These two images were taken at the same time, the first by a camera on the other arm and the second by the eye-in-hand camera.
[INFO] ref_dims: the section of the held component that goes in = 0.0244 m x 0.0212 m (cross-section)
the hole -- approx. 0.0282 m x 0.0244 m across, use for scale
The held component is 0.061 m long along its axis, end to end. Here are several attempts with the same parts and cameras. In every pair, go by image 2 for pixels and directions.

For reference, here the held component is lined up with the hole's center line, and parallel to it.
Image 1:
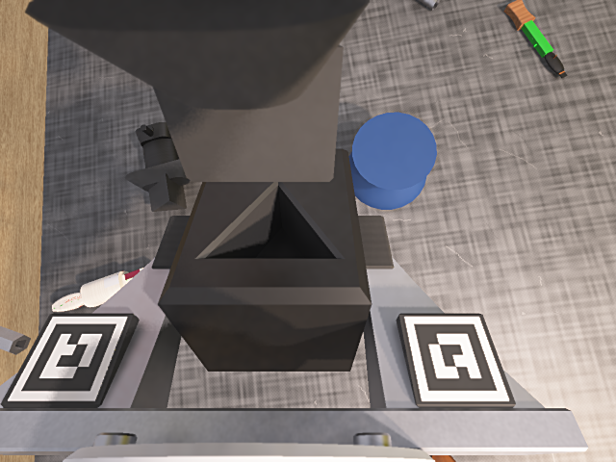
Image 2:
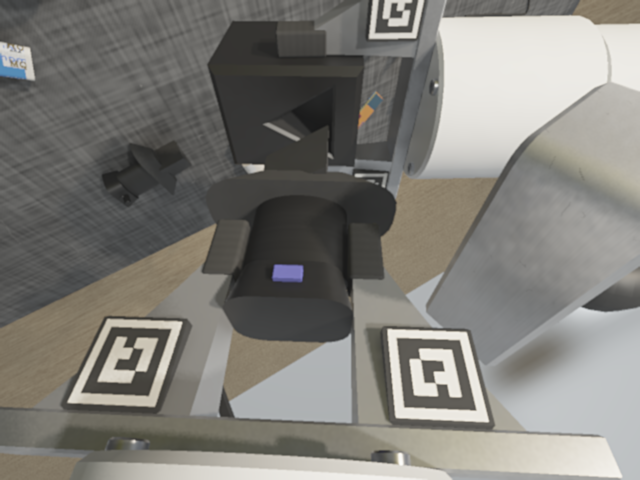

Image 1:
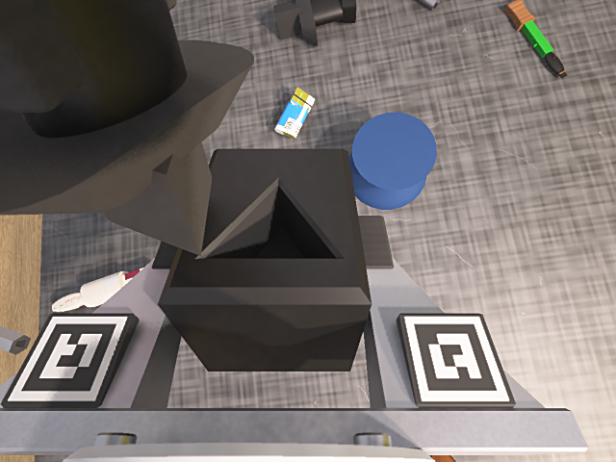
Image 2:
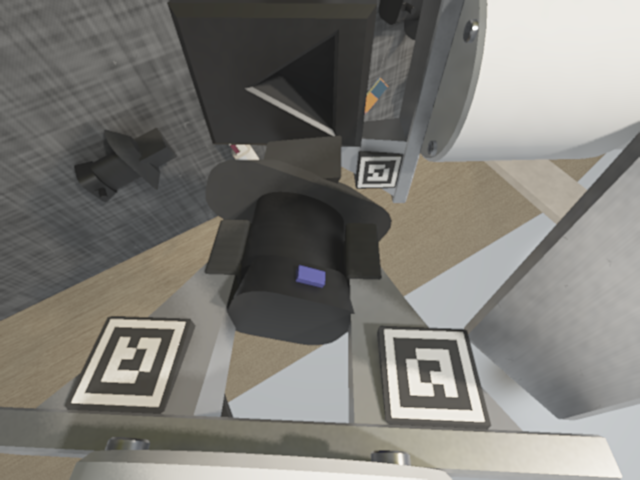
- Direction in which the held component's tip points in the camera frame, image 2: [0.04, -0.79, 0.61]
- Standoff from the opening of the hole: 2.9 mm

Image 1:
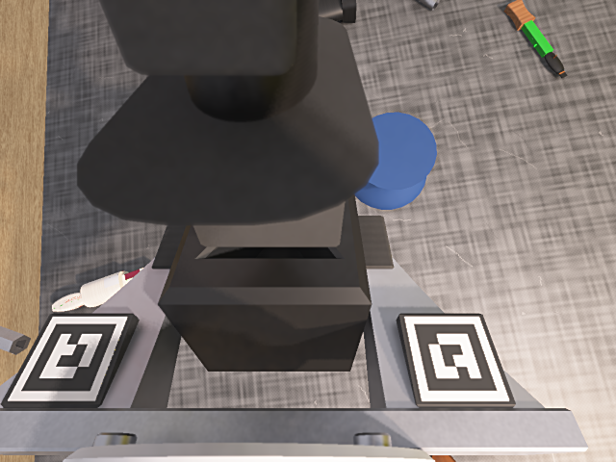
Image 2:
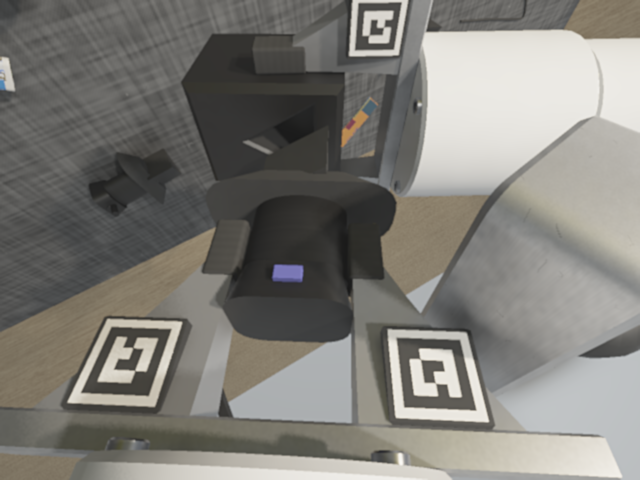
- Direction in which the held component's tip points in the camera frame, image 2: [0.04, -0.79, 0.61]
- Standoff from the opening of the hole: 9.0 mm

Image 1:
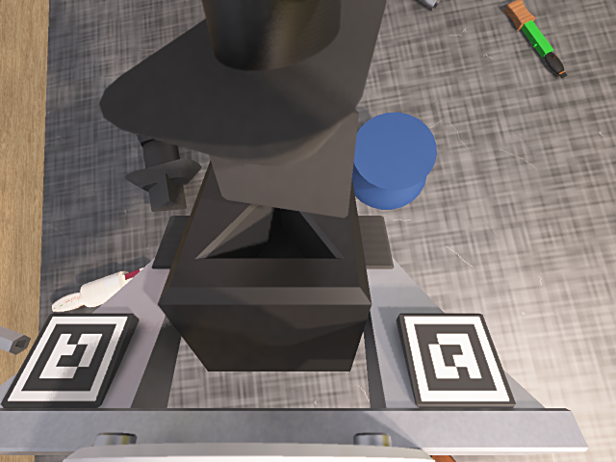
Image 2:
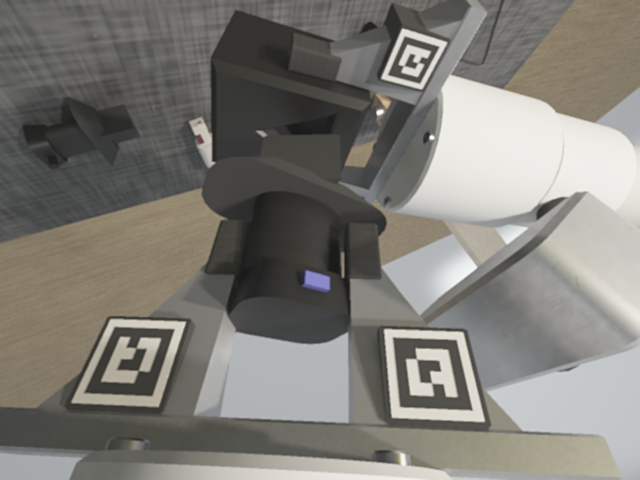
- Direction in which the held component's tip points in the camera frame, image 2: [0.02, -0.82, 0.58]
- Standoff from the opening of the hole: 11.5 mm

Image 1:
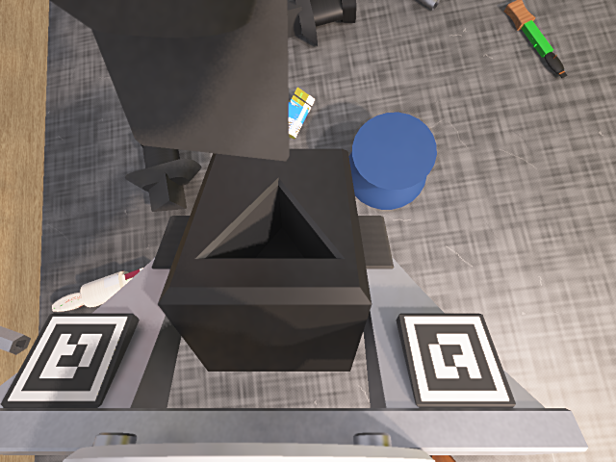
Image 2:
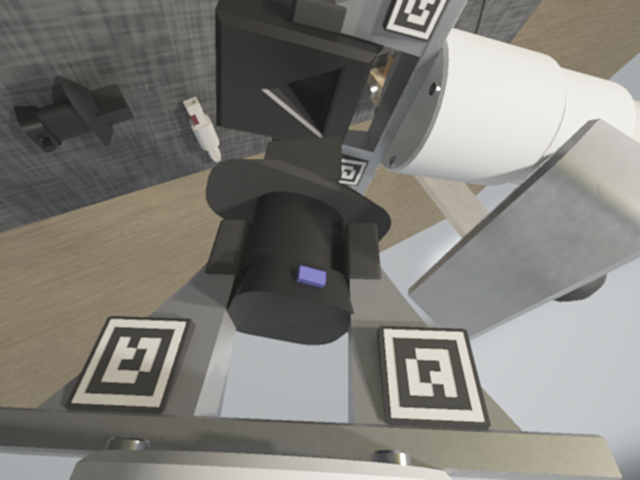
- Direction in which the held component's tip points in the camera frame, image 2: [0.04, -0.79, 0.61]
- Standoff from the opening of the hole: 23.9 mm
